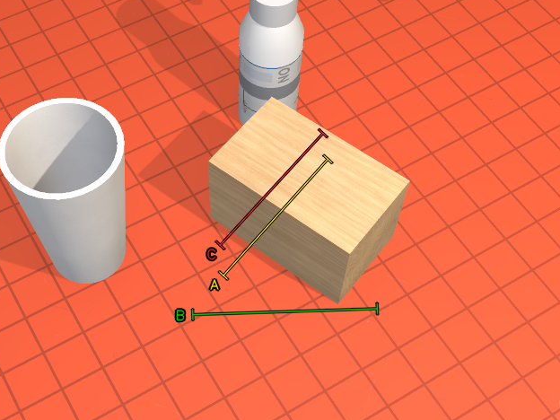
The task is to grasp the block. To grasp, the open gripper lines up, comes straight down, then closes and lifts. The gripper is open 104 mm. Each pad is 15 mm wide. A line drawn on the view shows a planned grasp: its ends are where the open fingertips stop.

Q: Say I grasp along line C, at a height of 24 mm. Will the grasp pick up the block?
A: Yes.
